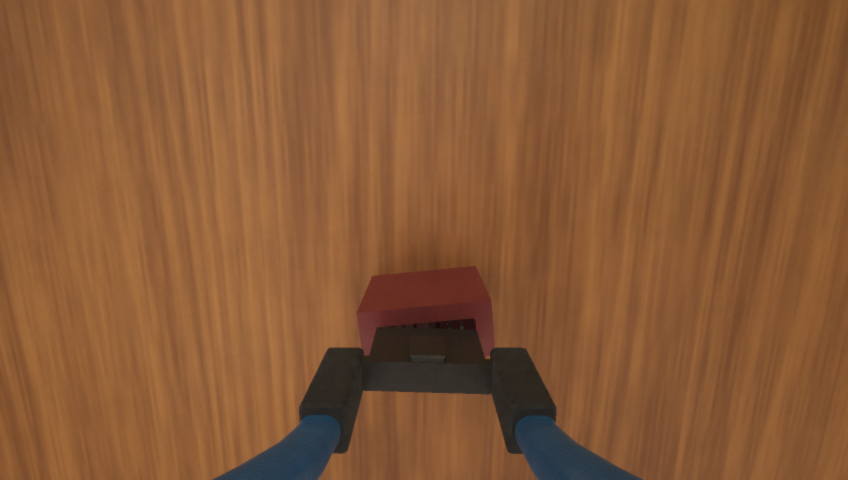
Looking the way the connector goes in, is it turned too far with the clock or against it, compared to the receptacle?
With it

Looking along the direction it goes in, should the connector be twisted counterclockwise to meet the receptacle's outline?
Yes.

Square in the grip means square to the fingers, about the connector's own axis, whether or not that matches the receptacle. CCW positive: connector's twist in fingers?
-2°

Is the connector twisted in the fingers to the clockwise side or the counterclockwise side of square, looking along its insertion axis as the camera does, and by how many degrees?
the clockwise side, 2 degrees
